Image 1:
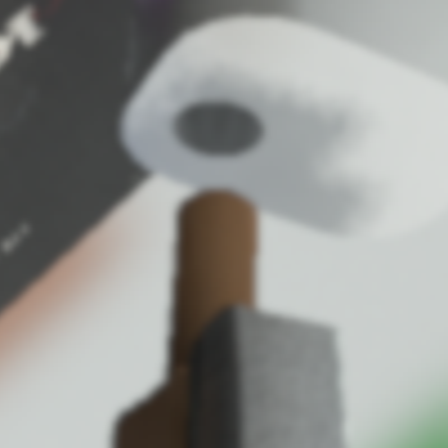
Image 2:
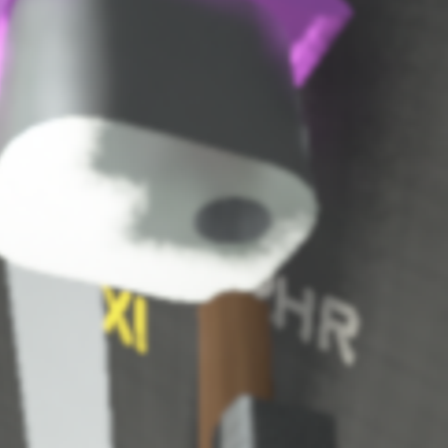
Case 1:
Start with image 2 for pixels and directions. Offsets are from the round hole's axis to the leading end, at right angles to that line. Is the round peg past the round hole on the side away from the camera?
Yes
